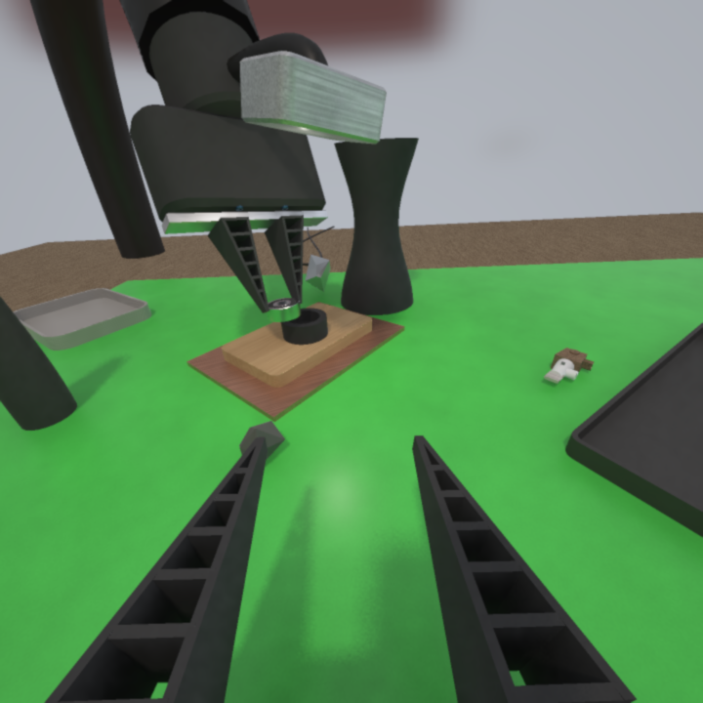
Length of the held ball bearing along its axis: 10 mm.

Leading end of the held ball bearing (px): (284, 315)
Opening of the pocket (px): (303, 316)
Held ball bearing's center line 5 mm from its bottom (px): (283, 309)
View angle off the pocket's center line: 66.5°
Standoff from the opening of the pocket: 7.2 mm
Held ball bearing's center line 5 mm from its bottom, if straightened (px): (283, 309)
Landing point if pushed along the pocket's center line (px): (286, 324)
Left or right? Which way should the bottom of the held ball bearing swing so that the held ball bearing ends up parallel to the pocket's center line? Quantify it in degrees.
2.8° left
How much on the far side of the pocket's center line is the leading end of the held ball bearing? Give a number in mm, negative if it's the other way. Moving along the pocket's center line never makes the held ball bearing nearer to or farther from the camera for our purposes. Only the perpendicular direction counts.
-9.6
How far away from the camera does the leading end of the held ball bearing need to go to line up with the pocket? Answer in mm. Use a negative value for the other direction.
9.6
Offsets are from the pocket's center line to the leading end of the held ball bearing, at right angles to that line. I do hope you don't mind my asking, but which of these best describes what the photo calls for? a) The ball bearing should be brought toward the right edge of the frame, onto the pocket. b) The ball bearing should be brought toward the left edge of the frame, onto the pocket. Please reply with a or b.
a
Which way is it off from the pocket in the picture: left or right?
Left
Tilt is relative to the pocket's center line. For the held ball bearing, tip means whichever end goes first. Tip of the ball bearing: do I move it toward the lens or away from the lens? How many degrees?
Away from the lens, 3.3°
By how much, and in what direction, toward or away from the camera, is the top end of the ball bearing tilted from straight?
3.3° away from the camera
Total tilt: 4.3°
